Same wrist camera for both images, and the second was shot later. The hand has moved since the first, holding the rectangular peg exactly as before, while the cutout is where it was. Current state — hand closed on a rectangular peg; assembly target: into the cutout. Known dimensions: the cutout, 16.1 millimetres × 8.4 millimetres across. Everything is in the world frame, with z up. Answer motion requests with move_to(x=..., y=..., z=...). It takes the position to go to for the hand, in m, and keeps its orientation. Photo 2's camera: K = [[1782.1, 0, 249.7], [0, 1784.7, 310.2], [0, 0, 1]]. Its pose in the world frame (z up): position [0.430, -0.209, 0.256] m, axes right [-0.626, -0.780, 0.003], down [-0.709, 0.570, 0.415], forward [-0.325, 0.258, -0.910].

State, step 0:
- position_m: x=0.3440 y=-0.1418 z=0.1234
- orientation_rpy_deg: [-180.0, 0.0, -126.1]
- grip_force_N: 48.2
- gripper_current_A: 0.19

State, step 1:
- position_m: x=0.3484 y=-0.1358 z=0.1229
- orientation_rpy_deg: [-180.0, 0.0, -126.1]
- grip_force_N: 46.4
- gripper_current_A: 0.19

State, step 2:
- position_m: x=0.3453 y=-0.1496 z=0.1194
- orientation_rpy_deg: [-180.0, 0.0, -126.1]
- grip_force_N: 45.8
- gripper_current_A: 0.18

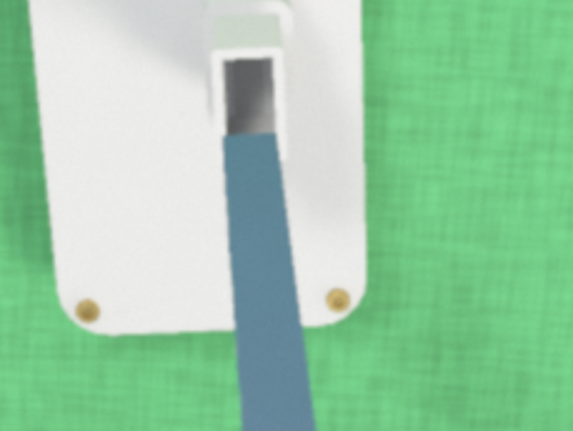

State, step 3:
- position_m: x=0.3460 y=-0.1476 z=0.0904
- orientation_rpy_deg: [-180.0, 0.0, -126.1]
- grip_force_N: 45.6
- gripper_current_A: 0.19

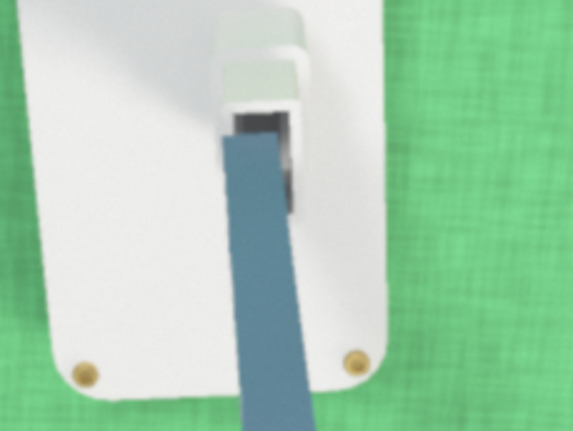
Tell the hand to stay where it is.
move_to(x=0.3460, y=-0.1476, z=0.0904)
